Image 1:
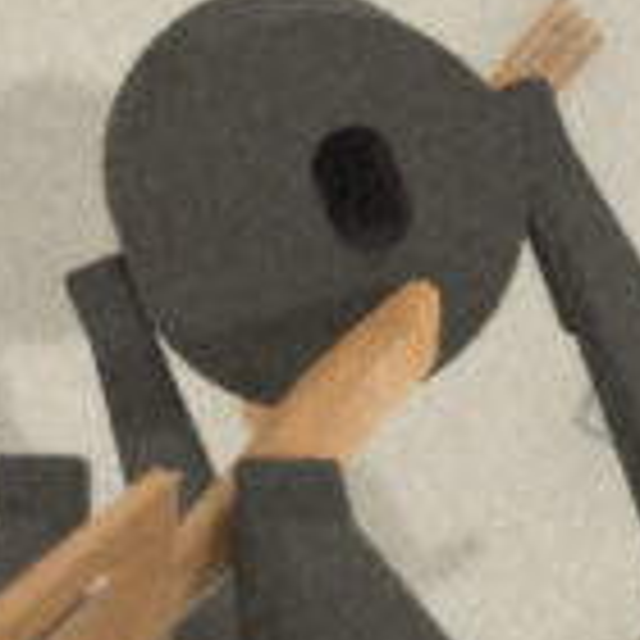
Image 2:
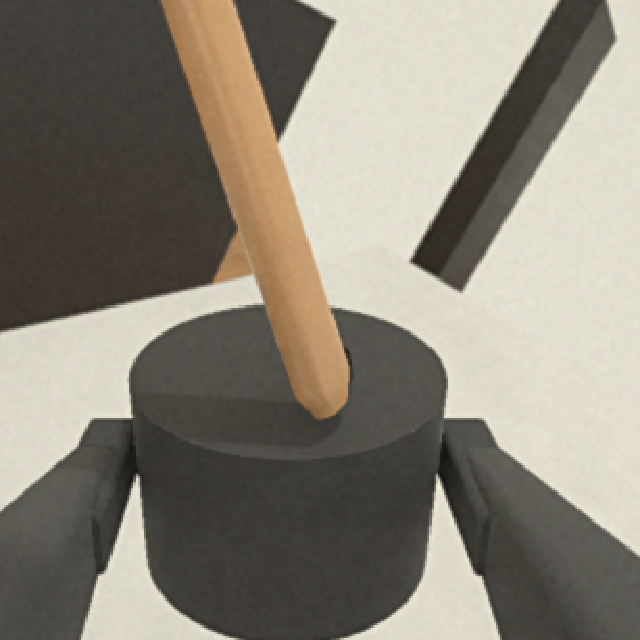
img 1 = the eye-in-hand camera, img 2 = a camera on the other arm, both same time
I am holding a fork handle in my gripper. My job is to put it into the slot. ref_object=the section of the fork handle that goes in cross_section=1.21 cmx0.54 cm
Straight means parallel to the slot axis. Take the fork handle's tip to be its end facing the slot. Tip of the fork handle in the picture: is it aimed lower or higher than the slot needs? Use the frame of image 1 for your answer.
lower
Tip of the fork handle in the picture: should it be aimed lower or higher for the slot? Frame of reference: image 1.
higher
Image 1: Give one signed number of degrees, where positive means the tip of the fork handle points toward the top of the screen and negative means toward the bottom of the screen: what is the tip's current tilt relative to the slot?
-6
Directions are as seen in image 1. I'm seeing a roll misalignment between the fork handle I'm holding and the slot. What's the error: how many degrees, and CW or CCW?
24° CW
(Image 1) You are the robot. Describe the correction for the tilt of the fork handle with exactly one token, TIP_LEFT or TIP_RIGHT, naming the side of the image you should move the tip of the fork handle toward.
TIP_LEFT
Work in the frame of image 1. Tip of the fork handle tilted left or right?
Right
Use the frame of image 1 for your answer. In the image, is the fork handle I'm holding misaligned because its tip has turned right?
Yes
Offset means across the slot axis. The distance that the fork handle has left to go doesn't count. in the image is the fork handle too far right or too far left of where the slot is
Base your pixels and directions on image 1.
too far right
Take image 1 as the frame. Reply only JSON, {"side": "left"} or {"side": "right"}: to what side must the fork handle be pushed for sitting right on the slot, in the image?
{"side": "left"}
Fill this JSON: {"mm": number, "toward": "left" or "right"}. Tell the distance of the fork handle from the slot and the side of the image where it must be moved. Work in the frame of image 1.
{"mm": 7.7, "toward": "left"}
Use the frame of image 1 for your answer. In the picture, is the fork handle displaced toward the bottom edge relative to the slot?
Yes
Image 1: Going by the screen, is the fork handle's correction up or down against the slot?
The correction is up on the screen.
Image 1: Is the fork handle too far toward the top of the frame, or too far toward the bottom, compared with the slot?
Too far toward the bottom
